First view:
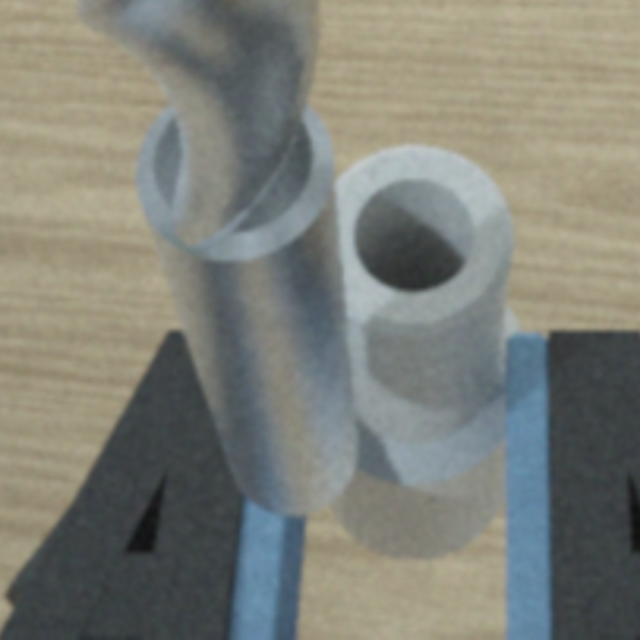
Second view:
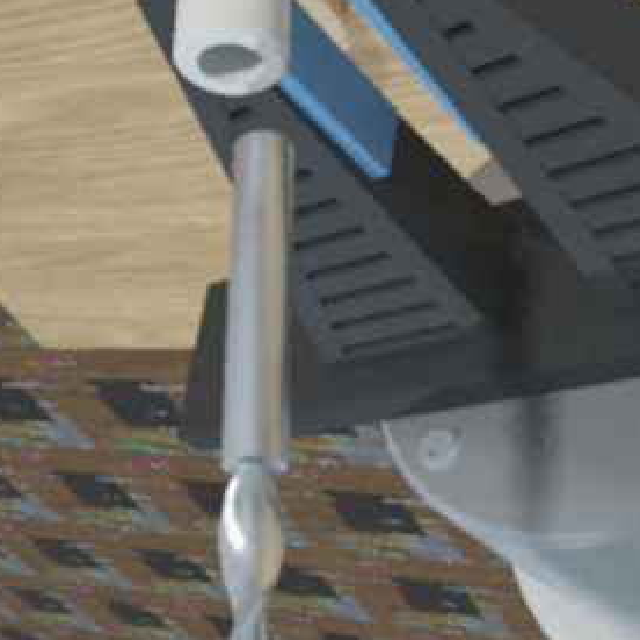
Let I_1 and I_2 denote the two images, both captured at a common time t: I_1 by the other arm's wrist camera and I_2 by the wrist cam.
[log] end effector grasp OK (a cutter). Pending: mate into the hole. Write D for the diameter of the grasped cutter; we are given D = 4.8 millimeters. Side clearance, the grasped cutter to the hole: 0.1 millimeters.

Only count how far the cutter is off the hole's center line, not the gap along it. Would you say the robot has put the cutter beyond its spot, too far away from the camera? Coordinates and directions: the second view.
Yes
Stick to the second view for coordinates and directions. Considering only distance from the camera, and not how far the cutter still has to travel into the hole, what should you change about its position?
Move it closer to the camera
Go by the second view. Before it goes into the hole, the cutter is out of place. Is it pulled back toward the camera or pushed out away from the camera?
Pushed out
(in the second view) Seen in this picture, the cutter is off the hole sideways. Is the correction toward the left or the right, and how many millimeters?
Toward the left, 3 mm
